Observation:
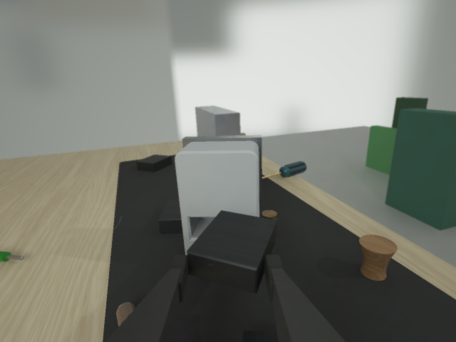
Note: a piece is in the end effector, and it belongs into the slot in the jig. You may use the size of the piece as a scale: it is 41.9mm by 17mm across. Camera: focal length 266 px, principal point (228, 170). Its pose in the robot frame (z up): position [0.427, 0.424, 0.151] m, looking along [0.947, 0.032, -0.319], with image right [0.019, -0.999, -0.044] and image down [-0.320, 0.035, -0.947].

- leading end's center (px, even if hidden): (248, 224)
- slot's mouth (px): (217, 229)
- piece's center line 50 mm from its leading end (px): (222, 268)
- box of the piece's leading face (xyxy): [222, 210, 276, 239]
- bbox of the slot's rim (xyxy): [189, 218, 245, 240]
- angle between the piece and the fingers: 21°
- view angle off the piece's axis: 35°
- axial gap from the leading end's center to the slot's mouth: 7.2 mm
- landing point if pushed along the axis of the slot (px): (248, 219)
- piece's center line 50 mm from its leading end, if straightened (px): (243, 270)
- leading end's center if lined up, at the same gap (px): (215, 234)
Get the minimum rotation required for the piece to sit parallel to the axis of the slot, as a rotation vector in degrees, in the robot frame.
[0, 0, 14]
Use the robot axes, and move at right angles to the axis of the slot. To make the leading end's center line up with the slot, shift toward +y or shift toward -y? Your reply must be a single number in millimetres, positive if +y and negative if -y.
24.5
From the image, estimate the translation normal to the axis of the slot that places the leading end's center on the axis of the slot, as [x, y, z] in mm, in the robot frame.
[2.5, 24.5, -9.0]
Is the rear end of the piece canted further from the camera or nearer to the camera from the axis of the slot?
further
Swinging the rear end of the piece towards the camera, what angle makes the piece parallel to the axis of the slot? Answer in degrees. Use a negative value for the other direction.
4
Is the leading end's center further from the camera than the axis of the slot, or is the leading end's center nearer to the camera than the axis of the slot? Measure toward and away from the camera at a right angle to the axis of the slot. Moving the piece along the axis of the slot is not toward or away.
nearer
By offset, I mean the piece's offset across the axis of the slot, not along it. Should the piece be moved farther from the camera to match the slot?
Yes
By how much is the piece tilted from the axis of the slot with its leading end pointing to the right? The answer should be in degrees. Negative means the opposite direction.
14
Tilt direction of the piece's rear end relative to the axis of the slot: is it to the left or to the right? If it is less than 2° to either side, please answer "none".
left
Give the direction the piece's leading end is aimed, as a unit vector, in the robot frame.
[0.94, -0.34, 0.01]
